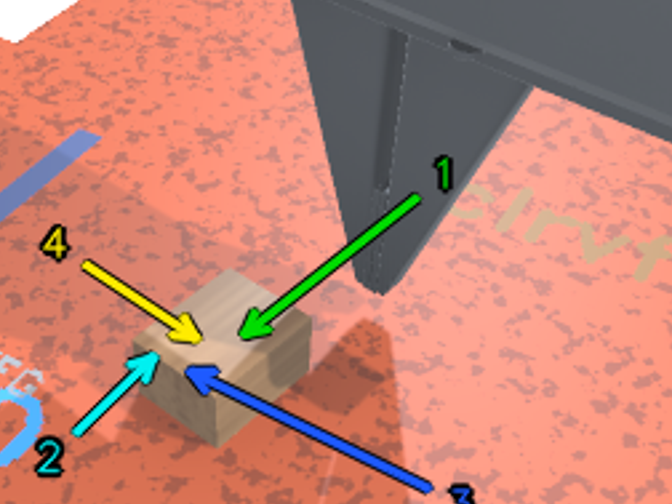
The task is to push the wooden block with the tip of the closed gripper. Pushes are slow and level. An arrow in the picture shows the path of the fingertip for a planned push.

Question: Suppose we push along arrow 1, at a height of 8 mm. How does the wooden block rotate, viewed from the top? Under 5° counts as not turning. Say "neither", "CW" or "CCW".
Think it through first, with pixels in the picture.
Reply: The push goes from (415, 198) to (244, 334).
In the picture, it goes mostly left.
The center of mass is at (223, 355).
The push's line passes through the center of mass.
Pushing left, through the center of mass, slides it with almost no turn.
Answer: neither
